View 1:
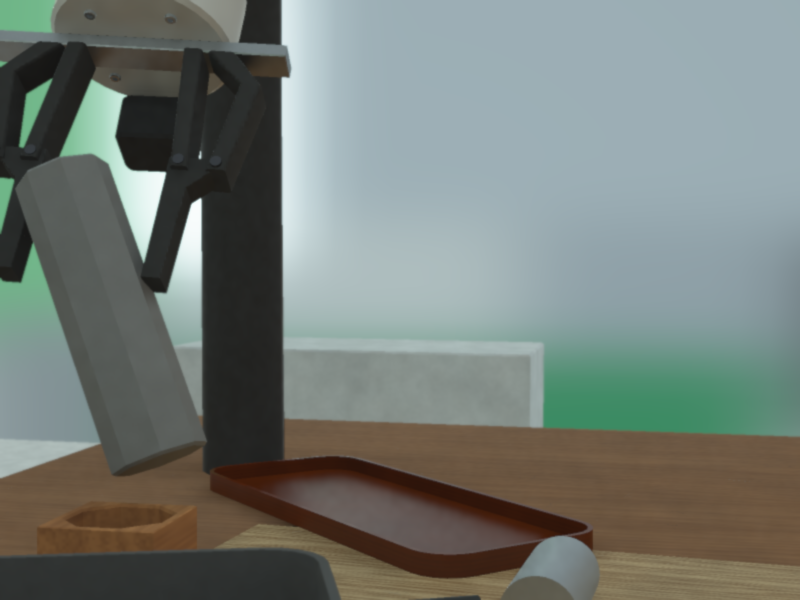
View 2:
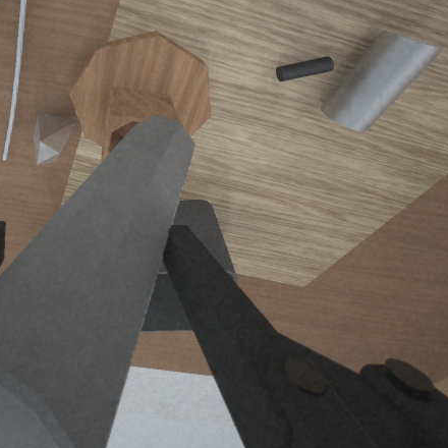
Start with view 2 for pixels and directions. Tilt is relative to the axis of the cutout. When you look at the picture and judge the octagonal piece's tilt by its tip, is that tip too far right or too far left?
The tip is too far right.
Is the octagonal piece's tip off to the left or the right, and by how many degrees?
The right, 19.1°
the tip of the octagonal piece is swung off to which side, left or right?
right
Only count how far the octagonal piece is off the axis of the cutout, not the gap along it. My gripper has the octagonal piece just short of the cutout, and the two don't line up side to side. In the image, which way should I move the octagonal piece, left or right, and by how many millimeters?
Left, 14 mm
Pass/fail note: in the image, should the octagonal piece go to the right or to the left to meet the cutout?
To the left
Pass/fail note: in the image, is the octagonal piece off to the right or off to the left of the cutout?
Off to the right
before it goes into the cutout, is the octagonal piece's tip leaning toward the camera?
no
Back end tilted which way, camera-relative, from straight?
Toward the camera.
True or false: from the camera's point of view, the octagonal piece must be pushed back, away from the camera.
True
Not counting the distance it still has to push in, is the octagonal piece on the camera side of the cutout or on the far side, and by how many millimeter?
On the camera side, 13 mm.
